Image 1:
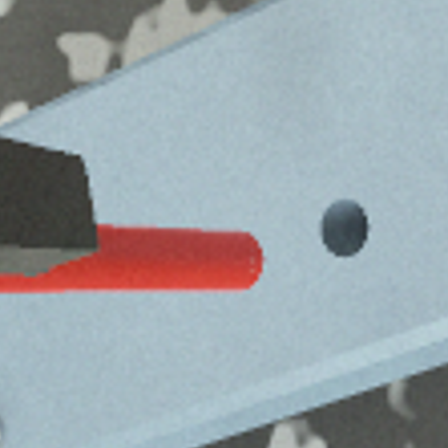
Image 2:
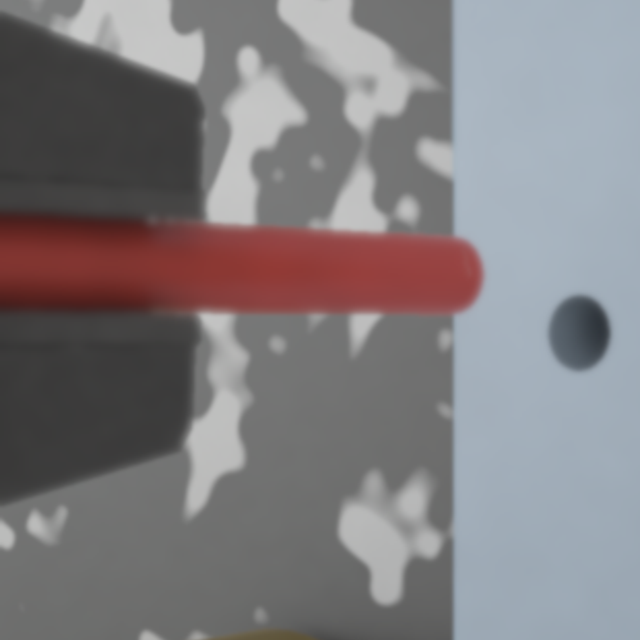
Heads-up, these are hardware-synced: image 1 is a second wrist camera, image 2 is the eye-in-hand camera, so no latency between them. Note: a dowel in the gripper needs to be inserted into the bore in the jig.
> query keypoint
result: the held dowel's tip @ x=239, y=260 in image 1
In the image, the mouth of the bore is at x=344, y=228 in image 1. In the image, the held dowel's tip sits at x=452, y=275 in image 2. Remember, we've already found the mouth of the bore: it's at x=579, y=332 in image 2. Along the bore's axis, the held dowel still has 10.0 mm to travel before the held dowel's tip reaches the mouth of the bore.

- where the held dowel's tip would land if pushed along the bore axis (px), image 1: x=317, y=262
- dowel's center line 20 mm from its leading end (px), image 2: x=198, y=267
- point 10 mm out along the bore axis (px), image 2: x=478, y=332
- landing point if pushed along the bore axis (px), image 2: x=554, y=279
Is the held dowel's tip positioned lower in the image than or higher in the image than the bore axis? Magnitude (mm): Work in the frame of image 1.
3.0 mm lower
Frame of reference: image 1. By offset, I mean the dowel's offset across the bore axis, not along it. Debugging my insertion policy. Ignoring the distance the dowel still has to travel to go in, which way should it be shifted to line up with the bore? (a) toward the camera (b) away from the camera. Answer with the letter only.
a
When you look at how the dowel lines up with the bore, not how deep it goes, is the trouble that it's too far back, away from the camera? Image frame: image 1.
Yes
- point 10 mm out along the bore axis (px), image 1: x=268, y=224
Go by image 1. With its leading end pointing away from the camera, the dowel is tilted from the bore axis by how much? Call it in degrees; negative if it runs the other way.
0
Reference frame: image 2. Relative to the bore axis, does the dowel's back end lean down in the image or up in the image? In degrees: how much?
0°
